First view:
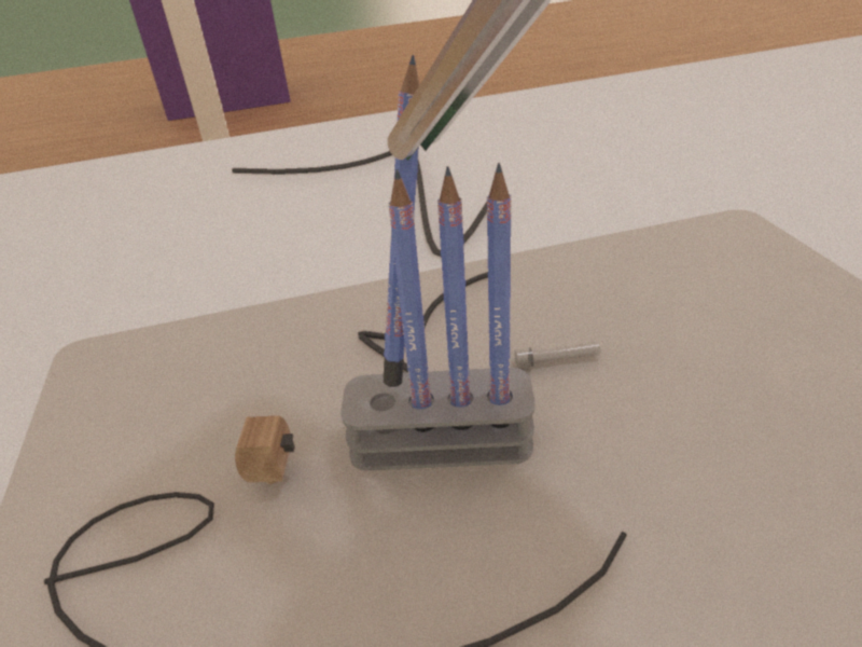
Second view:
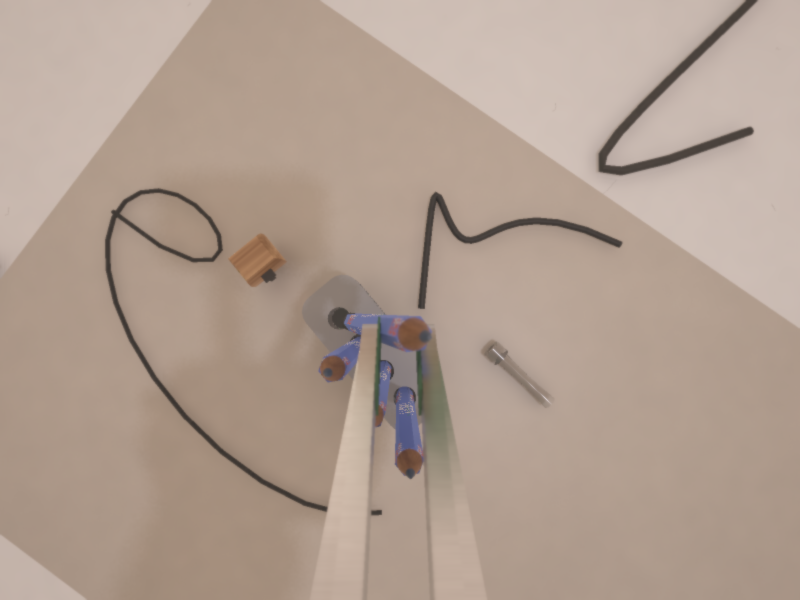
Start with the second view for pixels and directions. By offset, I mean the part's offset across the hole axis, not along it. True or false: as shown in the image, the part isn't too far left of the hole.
True
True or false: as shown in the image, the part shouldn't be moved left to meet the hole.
False
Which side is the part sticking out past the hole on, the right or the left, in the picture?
right
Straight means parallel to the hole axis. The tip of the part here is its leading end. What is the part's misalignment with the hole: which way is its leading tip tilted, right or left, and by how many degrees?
Left, 13 degrees
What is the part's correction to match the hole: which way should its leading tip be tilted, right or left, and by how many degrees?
Right, 13 degrees
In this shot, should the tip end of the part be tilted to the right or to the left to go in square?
It should be tilted to the right.
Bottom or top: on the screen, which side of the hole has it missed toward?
bottom
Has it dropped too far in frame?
Yes
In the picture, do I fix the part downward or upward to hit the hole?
Fix it upward in the picture.
